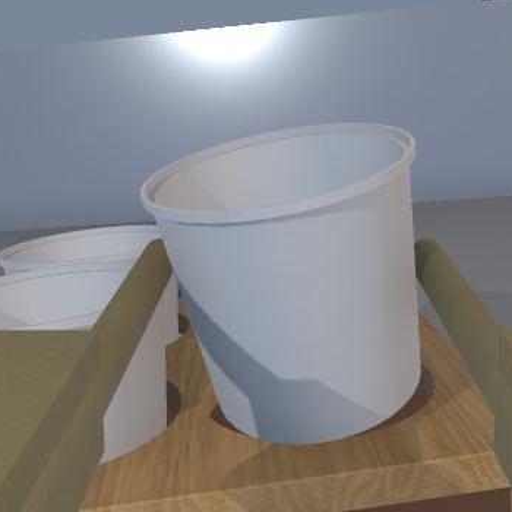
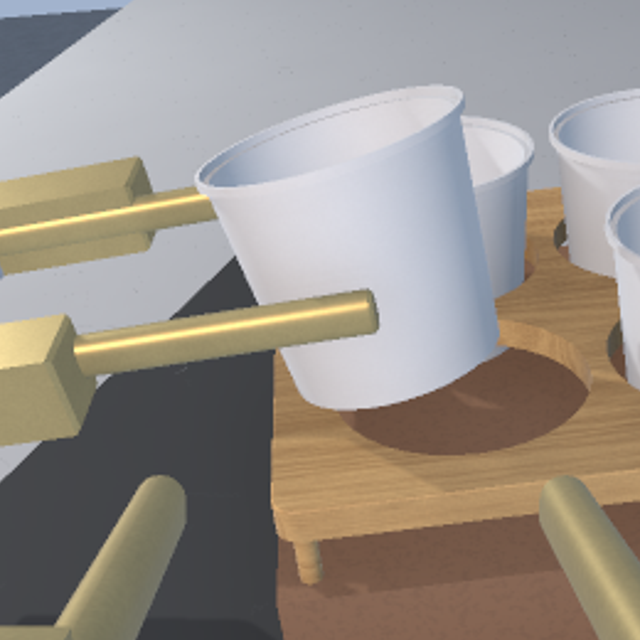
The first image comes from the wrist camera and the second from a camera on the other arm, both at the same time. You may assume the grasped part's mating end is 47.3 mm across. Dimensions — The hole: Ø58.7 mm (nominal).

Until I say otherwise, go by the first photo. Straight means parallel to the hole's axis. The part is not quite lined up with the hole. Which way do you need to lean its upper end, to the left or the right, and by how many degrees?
To the right, 5°
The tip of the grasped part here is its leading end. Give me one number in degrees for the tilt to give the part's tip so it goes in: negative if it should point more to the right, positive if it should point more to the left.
+5°
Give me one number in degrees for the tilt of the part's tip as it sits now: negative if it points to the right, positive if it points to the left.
-5°
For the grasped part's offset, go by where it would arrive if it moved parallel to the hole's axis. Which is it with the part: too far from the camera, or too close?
Too close to the camera, 13.7 mm.
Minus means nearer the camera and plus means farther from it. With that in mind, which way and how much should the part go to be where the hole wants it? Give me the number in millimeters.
+13.7 mm
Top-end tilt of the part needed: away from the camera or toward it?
The top end needs tilting 11° away from the camera.
